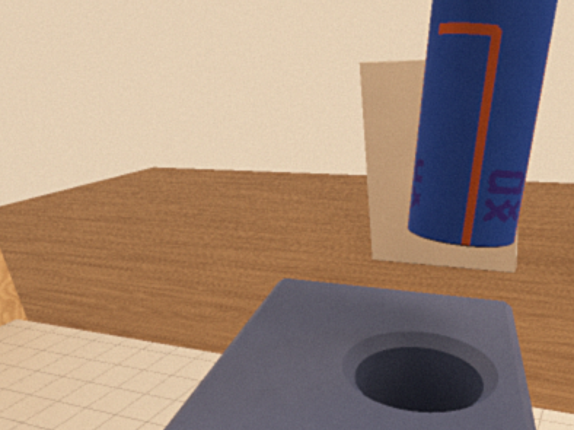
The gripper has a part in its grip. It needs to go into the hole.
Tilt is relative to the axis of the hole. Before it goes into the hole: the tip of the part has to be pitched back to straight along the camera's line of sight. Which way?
Away from the lens

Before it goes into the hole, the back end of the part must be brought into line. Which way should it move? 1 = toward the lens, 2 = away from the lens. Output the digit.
1

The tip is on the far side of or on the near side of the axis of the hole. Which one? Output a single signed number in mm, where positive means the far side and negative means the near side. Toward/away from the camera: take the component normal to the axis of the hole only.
13

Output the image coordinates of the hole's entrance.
(420, 367)

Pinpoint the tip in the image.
(460, 236)

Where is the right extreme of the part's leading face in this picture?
(514, 243)

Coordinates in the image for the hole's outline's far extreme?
(425, 337)

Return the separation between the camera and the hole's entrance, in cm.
6.9 cm

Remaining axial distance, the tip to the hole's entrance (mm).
13 mm

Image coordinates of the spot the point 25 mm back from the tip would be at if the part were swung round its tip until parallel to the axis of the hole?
(488, 20)

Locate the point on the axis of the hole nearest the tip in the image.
(431, 266)

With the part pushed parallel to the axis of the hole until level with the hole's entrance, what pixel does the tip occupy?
(449, 325)
